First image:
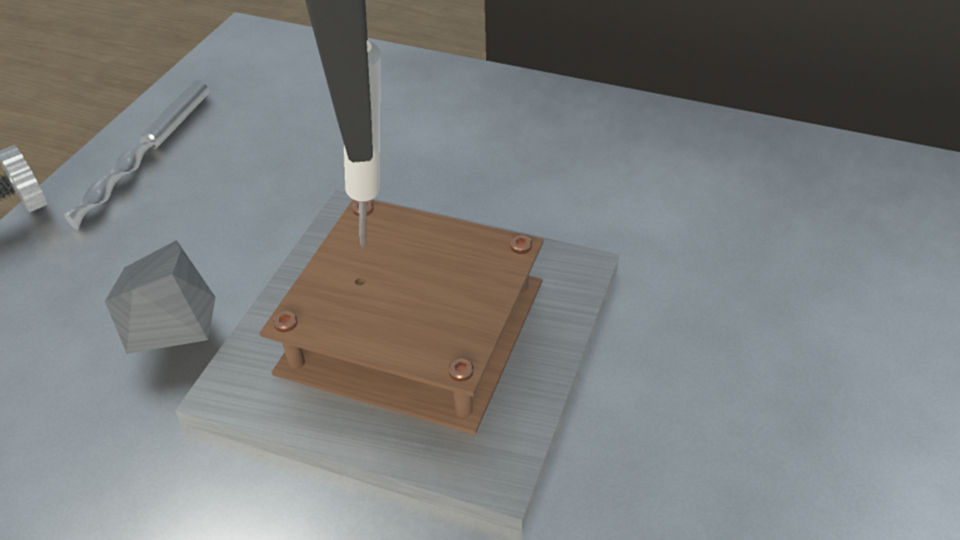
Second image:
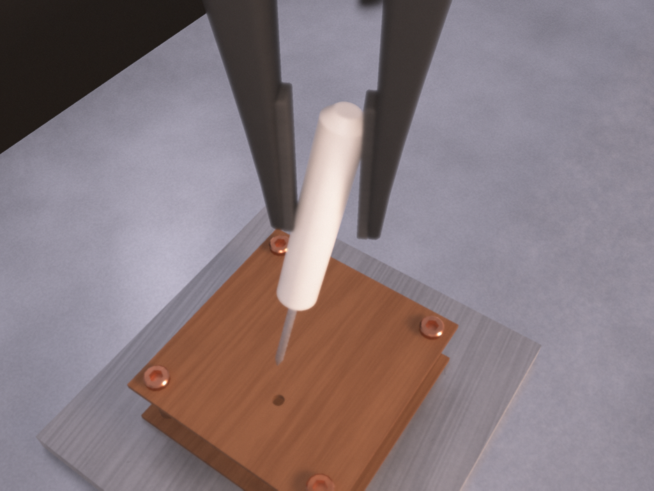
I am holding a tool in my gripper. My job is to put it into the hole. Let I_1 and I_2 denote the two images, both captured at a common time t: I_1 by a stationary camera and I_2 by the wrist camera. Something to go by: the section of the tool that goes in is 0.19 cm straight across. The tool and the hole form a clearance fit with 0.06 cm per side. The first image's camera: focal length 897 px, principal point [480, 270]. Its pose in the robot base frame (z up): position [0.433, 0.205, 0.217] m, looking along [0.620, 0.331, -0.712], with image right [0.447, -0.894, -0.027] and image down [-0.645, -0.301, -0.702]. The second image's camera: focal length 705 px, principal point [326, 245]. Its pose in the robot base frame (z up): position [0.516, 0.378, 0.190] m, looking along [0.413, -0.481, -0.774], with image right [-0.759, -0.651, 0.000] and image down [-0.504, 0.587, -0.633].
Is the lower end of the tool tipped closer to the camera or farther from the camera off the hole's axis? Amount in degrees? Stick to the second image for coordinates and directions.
3° closer
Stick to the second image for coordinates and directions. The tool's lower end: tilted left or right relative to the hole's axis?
Left
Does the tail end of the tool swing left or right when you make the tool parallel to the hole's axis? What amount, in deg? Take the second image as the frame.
12° left
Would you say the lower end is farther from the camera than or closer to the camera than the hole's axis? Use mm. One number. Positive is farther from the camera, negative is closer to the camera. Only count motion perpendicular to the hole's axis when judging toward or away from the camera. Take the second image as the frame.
2.4
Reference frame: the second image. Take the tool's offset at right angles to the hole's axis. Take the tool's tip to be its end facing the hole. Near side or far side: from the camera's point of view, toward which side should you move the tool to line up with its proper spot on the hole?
Near side
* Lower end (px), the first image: [363, 248]
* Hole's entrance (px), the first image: [360, 281]
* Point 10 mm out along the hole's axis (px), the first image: [355, 257]
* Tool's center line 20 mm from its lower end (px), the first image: [362, 205]
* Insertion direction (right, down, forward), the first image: [0.03, 0.70, 0.71]
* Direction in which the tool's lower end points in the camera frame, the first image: [-0.10, 0.56, 0.82]
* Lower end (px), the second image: [277, 365]
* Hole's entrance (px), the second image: [278, 400]
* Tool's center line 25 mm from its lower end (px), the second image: [295, 300]
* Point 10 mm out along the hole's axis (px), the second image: [276, 381]
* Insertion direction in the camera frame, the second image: [0.00, 0.63, 0.77]
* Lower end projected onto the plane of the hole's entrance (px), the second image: [280, 391]
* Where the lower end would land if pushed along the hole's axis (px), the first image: [368, 280]
